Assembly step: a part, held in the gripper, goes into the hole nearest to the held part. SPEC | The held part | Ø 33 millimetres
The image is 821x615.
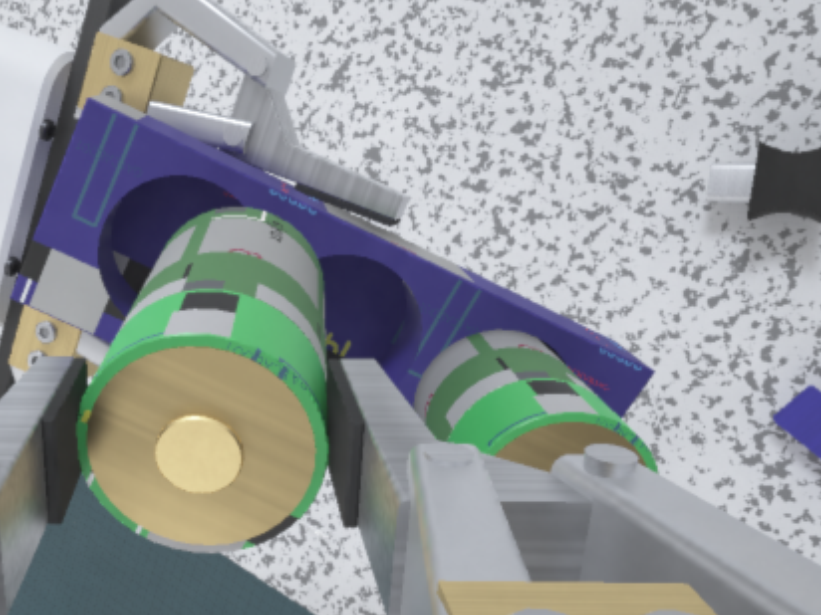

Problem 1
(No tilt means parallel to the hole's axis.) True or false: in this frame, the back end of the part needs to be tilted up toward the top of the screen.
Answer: True

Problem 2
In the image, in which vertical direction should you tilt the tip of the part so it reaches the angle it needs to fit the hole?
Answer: Down

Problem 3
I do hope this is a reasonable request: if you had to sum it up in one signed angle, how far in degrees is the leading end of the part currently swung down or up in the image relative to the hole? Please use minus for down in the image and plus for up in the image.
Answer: +5°

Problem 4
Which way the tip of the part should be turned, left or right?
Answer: It should be turned to the left.

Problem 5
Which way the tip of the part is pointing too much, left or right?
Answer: It points too much to the right.

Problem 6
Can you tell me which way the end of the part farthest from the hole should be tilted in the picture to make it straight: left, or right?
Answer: Right

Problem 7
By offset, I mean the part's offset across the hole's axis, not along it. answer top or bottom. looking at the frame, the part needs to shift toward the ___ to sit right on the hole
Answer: top

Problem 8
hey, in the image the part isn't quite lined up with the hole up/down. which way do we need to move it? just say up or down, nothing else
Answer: up

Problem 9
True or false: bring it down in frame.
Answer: False

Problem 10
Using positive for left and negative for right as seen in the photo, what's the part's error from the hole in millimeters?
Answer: -12 mm

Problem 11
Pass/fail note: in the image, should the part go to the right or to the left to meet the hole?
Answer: To the left

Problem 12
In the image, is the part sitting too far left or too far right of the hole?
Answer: Right
